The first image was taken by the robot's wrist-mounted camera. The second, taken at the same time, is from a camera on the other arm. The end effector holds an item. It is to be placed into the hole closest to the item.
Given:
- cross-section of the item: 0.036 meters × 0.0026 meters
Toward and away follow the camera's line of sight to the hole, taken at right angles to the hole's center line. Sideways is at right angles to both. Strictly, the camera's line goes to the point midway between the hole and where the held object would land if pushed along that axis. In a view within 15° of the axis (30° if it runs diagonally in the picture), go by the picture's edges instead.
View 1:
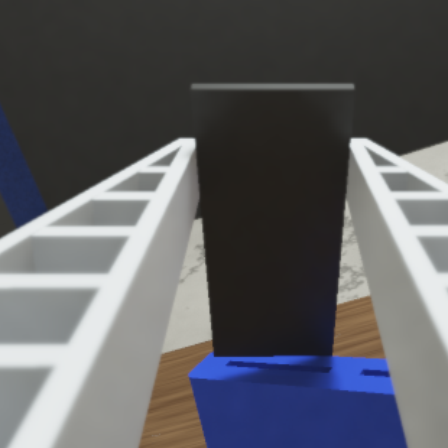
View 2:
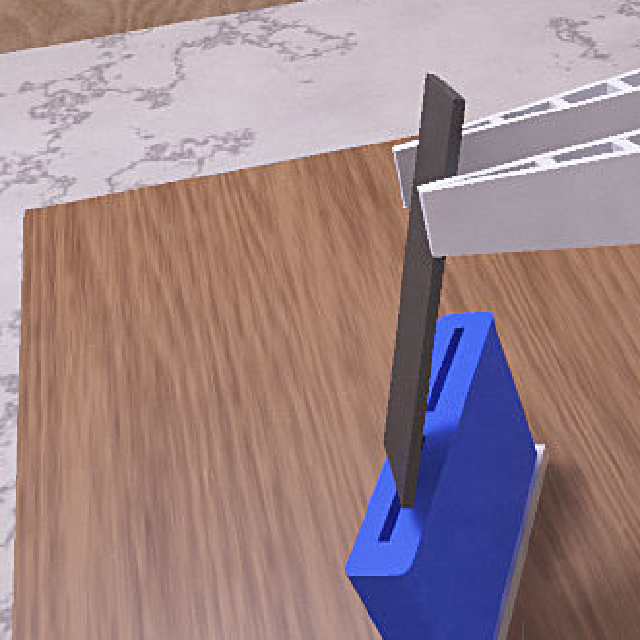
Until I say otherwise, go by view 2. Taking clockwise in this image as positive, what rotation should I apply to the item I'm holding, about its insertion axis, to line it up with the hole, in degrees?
+25°
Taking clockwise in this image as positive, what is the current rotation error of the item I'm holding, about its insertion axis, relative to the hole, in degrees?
-25°
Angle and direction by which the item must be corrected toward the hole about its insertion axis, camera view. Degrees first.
25° clockwise
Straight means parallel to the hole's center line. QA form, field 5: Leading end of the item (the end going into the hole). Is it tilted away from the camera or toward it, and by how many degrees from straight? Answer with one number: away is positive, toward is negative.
-10°
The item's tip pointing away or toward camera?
toward
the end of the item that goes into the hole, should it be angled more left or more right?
right
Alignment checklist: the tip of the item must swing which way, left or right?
right
